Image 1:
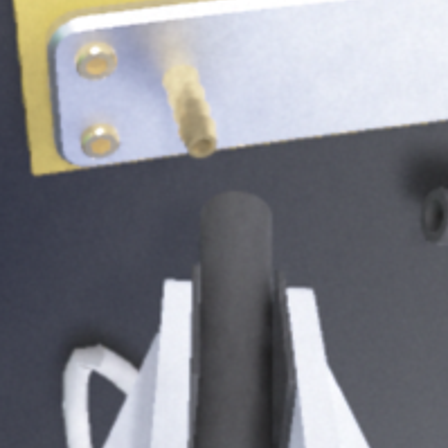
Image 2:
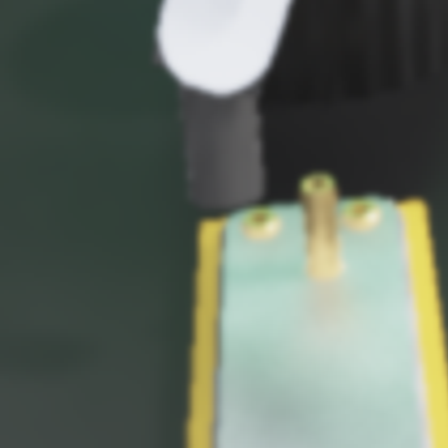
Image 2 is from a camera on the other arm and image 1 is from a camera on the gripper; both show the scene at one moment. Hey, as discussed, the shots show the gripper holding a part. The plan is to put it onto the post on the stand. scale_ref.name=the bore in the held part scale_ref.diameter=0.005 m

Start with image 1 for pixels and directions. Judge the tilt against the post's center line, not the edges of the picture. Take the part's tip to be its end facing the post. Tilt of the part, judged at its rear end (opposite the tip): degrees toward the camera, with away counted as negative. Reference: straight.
4°

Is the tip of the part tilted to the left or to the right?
The tip is tilted to the right.

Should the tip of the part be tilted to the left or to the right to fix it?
The tip should be tilted to the left.

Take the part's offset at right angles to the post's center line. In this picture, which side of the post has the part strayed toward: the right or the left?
It has strayed toward the right.

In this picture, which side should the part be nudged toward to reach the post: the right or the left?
It should be nudged toward the left.

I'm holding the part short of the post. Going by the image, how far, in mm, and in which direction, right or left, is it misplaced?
1.2 mm, right

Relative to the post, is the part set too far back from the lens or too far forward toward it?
Too far back from the lens, 11.1 mm.

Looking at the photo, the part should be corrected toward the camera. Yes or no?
Yes

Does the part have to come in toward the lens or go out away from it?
in
